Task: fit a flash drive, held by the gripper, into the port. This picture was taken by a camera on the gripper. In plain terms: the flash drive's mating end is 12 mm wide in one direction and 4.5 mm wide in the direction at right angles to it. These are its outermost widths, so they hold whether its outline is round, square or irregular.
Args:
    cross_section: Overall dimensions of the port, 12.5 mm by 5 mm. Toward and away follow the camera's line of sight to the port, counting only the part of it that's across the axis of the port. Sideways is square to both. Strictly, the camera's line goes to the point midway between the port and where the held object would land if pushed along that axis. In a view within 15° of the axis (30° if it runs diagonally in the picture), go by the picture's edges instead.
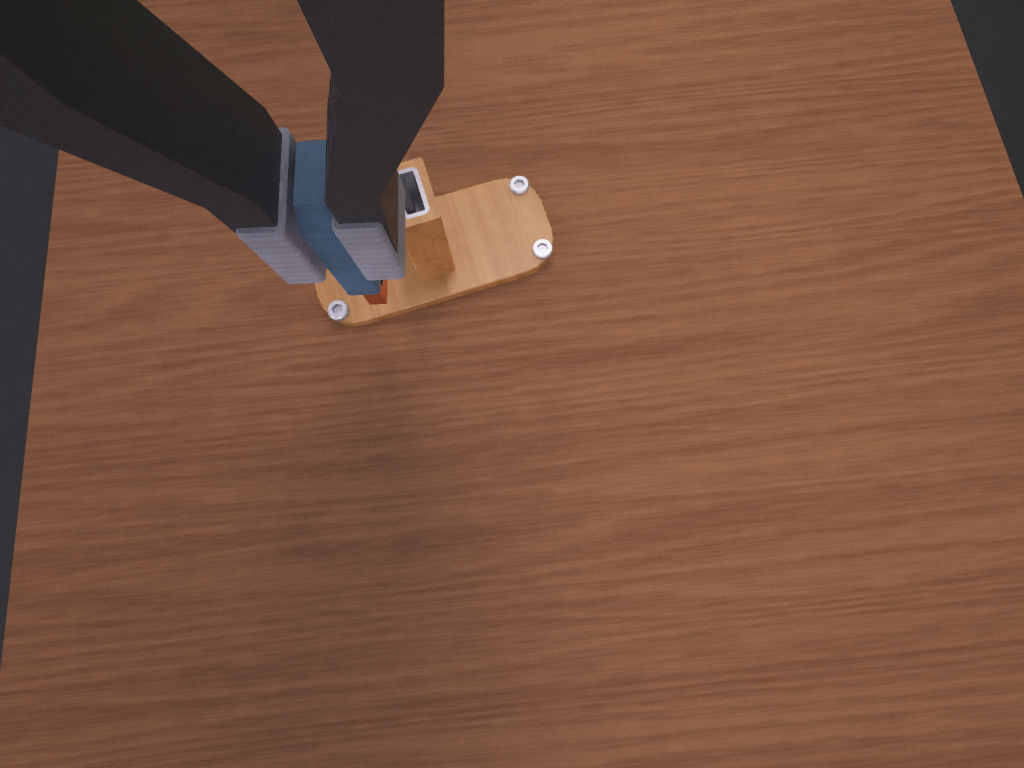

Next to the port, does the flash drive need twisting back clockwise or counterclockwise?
counterclockwise
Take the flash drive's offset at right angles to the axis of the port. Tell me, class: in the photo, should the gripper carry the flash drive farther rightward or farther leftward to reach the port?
It should carry it farther rightward.
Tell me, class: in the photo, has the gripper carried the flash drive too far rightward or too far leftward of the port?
It has carried it too far leftward.
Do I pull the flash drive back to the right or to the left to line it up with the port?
right
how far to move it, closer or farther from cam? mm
farther, 21.6 mm
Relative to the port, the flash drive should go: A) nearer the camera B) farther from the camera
B
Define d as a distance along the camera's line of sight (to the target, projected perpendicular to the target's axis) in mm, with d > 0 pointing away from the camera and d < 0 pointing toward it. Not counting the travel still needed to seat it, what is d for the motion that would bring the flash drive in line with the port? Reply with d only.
21.6
